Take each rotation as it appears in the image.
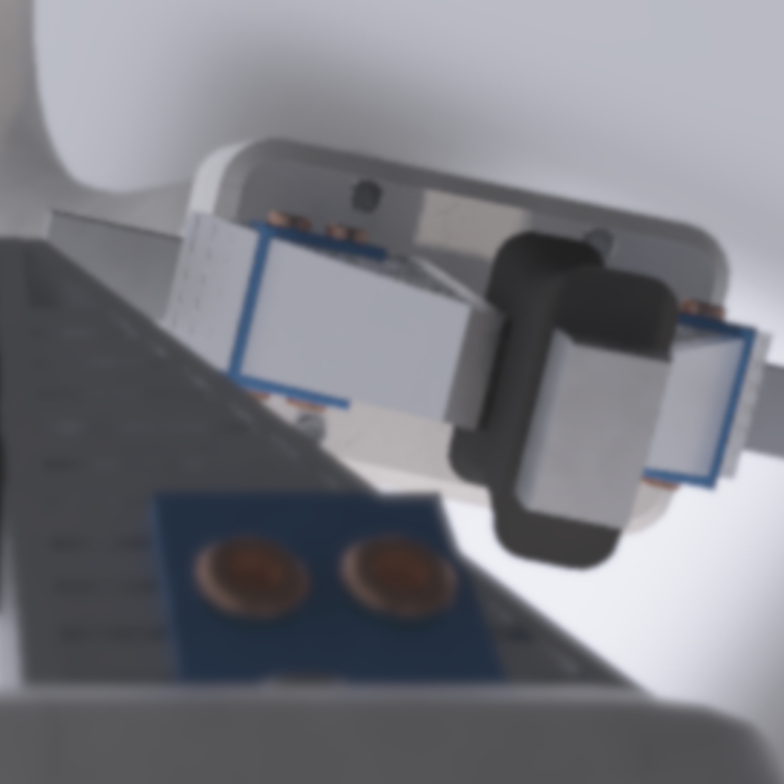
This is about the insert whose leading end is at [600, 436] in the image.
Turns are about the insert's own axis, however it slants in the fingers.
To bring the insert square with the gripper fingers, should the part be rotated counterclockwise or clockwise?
clockwise

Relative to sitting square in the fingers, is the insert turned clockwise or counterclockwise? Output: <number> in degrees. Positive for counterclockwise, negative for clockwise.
2
